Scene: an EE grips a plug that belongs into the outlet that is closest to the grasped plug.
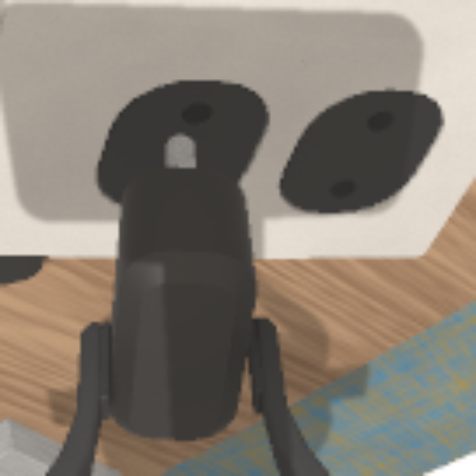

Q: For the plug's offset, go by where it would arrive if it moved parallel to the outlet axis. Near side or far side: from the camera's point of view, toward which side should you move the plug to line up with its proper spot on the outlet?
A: Far side

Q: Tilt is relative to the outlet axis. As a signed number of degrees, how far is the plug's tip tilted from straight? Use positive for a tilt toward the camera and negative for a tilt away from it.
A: -19°

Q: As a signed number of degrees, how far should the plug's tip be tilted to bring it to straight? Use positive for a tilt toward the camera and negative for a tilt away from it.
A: +19°

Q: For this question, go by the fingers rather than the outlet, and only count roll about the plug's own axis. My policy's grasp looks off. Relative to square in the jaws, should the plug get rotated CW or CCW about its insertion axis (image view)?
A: CCW

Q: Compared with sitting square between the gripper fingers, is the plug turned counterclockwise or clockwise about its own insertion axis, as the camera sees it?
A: Clockwise

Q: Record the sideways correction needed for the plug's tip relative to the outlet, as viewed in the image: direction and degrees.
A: Left, 6°

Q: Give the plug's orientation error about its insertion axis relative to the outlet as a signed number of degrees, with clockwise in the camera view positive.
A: -8°

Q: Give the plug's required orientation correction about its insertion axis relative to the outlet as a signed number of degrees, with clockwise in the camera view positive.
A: 8°

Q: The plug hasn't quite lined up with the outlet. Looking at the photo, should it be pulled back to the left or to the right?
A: It should be pulled back to the right.

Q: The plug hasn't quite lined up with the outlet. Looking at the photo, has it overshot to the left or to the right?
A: It has overshot to the left.
